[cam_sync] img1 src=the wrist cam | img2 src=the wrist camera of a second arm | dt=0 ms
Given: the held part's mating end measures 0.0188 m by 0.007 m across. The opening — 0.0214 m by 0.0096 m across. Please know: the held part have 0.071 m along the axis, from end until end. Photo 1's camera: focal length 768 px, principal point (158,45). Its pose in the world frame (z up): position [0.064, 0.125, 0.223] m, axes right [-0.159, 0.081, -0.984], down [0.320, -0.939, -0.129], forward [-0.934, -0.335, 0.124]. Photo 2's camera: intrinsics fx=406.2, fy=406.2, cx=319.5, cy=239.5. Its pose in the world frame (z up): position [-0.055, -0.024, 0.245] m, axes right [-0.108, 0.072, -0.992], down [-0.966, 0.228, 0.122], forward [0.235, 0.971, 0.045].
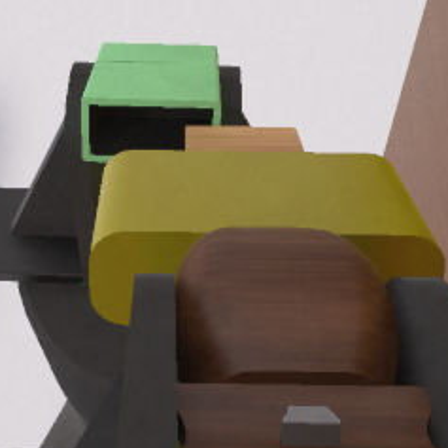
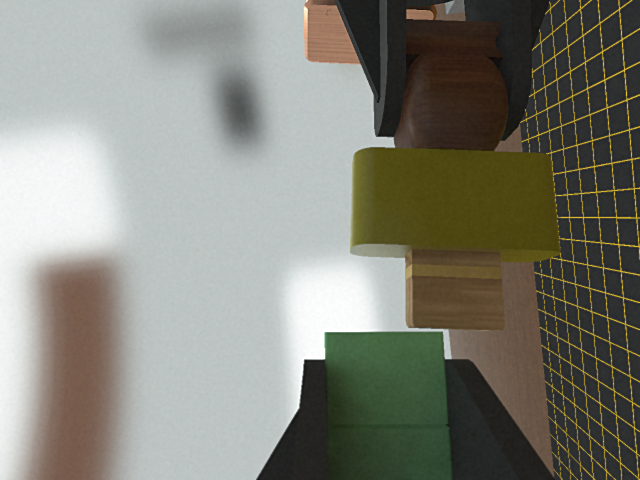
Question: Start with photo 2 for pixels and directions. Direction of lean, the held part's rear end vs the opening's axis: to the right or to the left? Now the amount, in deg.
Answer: right, 2°

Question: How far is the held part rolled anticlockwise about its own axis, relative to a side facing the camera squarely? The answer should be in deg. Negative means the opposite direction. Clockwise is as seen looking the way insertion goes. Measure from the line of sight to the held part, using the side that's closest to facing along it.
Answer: 18
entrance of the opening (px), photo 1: (150,131)
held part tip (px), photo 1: (239,144)
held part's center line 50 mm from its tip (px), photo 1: (278,349)
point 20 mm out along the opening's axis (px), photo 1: (142,191)
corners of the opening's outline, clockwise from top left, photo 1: (88,104), (213,108), (211,158), (89,155)
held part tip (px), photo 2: (453,329)
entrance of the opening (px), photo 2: (380,331)
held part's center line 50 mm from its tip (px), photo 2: (446,116)
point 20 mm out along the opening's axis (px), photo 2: (377,241)
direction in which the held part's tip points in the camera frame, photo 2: [-0.04, 0.97, -0.23]
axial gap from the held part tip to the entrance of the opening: 0.5 mm
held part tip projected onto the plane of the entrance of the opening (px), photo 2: (453,331)
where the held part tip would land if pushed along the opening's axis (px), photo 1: (239,142)

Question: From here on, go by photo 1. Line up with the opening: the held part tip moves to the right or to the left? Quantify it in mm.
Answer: left, 15.4 mm

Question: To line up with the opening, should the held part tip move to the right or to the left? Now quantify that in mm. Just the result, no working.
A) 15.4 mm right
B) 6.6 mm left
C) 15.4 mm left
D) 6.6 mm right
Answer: C
